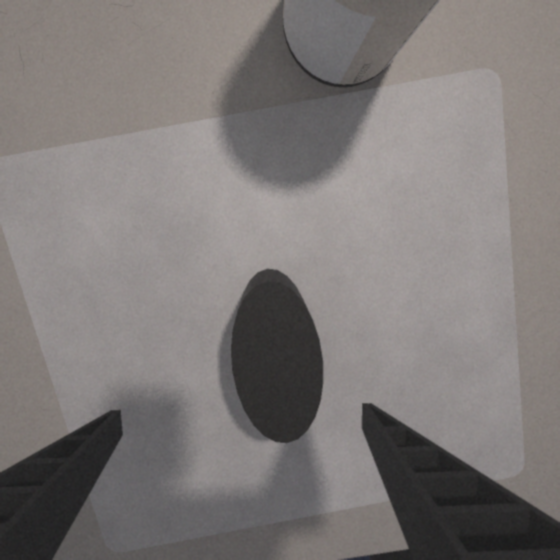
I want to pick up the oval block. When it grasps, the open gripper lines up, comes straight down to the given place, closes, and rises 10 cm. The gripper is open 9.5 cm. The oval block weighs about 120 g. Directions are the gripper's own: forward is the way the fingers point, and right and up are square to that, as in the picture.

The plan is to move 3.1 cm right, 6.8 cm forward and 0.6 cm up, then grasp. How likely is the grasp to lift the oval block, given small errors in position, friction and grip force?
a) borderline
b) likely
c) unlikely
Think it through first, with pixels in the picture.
Open fingertips: (223, 344) and (382, 340)
Their height above the table: 1.1 cm
Way in: clear.
The fingers overlap it by 3.2 cm from their tips.
Width at the pads: 4.5 cm
Once gripped, the pads press on it head-on.
Weight: about 120 g
Center of mass: (276, 349), 0.0 cm horizontally from the middle of where it's gripped
The pads can hold that.
Answer: b
